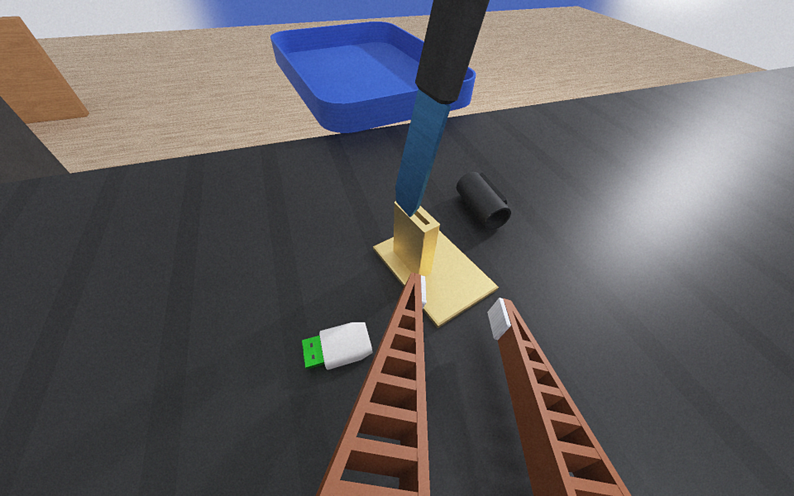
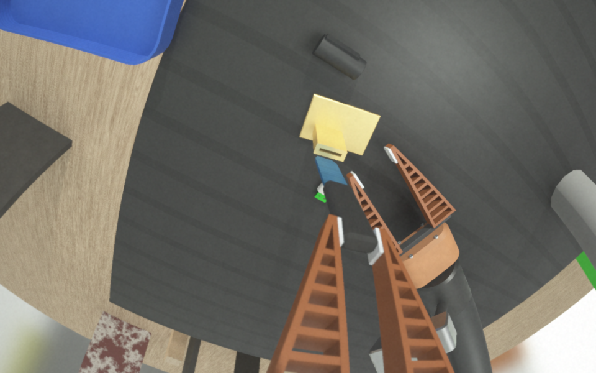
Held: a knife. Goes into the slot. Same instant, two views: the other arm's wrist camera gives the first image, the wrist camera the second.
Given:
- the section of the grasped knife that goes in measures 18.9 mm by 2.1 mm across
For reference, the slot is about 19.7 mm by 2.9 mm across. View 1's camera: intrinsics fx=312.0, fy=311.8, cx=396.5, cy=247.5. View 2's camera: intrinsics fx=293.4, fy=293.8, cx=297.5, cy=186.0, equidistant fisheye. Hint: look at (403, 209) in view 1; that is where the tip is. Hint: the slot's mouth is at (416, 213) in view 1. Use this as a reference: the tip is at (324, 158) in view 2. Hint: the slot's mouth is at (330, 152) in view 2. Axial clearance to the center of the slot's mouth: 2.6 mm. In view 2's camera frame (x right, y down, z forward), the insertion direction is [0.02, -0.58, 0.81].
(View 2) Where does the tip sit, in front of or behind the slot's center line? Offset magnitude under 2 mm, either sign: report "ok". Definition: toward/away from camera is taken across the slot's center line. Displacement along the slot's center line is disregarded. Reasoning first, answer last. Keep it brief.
View 2: tip at (324, 158), slot at (330, 152)
View 1: tip at (403, 209), slot at (416, 213)
Let g be the gap along the axis, d the offset away from view 2's camera, and s the offset to the right in view 2
s ≈ -5.7 mm
In view 2 it looks 4.3 mm out along the axis: 0.49 g + 0.87 d + 0.02 s = 4.3
In view 1 it looks 1.2 mm out along the axis: 0.74 g - 0.61 d - 0.27 s = 1.2
Solving: g = 2.5 mm, d = 3.6 mm
Answer: Behind

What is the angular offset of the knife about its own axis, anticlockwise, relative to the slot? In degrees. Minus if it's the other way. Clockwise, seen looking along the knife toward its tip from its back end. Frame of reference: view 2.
-2

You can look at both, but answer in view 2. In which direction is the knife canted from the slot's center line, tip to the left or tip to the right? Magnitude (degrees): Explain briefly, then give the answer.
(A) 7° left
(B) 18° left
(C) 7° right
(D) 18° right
Tip at (324, 158)
50 mm back along its center line: (335, 184)
If it were straight, that would be at (328, 195)
The difference has a component of 8.3 px to the right
At about 1.45 px/mm, that's 8.3 / 1.45 = 5.7 mm
Its back end leans asin(5.7 / 50) = 7° that way, so its tip points to the left
Answer: A

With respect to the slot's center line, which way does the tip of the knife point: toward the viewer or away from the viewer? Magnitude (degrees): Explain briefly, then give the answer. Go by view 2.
If it were straight, the knife would be seen about 30° from end-on
It's seen about 22° from end-on
Its back end leans 30 - 22 = 8° toward the viewer, so its tip points away from the viewer
Answer: Away, 8°

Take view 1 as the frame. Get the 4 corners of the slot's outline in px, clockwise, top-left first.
(403, 203), (407, 201), (430, 223), (425, 225)

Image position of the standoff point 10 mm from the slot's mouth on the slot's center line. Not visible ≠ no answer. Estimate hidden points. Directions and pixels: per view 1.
(417, 198)

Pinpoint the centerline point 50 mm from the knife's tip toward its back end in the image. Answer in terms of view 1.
(430, 111)

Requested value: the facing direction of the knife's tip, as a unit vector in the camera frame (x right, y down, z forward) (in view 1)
[-0.20, 0.70, 0.68]

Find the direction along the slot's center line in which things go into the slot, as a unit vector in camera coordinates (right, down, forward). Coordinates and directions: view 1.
[-0.03, 0.66, 0.75]

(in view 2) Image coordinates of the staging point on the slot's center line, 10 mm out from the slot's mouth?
(331, 158)

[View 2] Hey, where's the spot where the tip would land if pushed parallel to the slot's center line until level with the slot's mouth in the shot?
(324, 157)

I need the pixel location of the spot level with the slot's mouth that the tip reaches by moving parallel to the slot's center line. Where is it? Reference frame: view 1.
(403, 213)

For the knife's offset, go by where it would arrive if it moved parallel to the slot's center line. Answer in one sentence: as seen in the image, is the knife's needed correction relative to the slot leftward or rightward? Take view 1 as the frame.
Its needed correction is rightward.

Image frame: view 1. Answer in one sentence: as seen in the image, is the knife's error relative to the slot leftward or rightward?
Its error is leftward.
